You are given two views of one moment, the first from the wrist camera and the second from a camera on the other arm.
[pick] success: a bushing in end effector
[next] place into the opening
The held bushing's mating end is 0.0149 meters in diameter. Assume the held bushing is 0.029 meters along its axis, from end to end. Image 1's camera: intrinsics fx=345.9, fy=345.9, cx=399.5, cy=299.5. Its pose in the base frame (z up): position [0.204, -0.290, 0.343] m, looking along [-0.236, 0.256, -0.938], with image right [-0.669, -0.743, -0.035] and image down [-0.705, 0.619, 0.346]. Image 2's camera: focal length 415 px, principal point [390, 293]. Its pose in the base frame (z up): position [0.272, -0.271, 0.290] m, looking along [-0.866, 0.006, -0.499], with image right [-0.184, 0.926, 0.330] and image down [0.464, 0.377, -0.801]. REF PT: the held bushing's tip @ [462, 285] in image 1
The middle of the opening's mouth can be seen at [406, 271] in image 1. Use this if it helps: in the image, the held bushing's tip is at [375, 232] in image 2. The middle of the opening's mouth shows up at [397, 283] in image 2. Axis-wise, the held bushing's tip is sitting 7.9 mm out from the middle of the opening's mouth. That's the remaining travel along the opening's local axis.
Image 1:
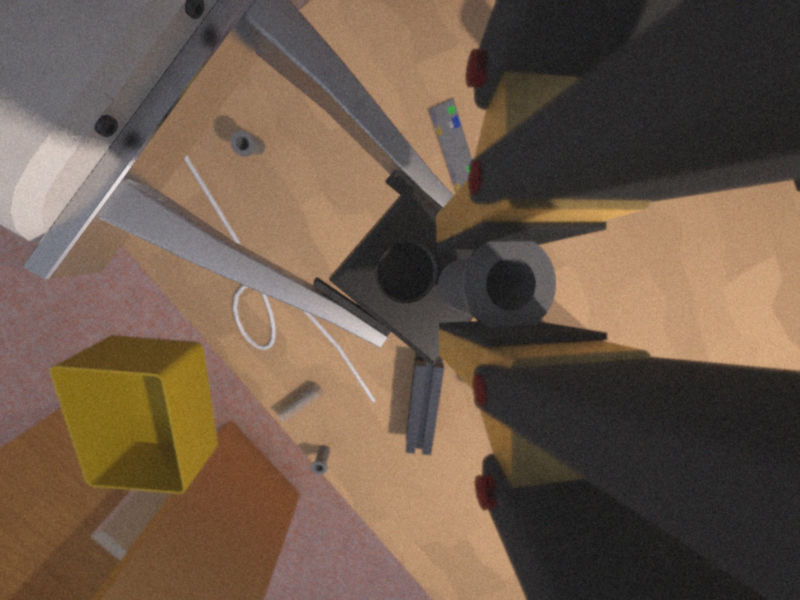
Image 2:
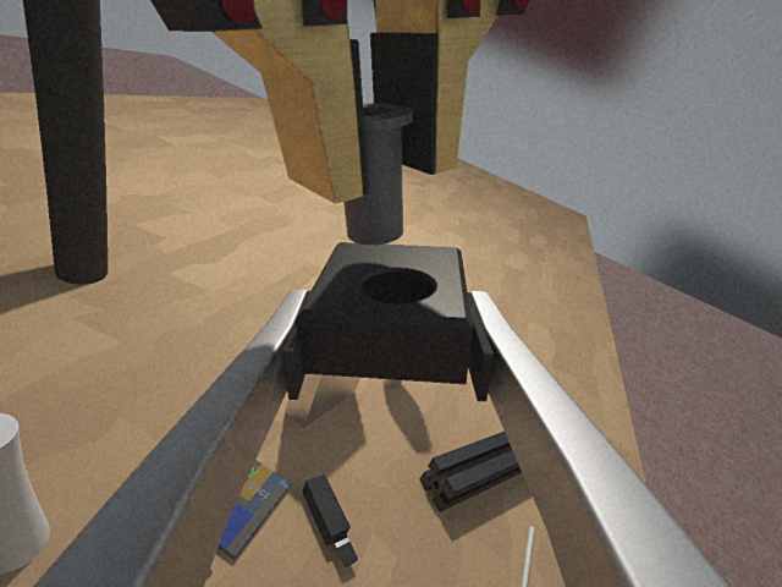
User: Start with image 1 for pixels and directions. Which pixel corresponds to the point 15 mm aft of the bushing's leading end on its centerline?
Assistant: [483, 285]
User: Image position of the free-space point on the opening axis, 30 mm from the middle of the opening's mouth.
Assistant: [437, 278]
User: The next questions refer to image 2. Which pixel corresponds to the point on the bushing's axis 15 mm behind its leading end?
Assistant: [371, 175]
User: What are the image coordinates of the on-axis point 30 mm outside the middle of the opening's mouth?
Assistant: [400, 154]
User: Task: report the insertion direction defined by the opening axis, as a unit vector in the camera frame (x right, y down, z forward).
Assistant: [-0.01, 0.88, 0.47]
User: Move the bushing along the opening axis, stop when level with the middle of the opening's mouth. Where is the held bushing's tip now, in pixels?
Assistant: [375, 259]
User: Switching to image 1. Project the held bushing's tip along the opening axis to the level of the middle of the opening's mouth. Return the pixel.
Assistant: [453, 283]
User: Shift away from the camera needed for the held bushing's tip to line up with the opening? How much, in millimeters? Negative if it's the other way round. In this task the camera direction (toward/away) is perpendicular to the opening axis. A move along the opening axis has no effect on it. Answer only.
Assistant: -15
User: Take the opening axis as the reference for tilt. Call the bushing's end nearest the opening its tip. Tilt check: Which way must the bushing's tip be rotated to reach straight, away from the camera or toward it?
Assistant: The tip must be rotated 4° toward the camera.
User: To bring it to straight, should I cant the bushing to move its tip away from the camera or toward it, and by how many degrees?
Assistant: Tip toward the camera, 4°
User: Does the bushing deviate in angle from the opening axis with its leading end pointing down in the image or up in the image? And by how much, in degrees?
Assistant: Down, 5°
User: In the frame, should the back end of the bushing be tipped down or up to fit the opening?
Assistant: down
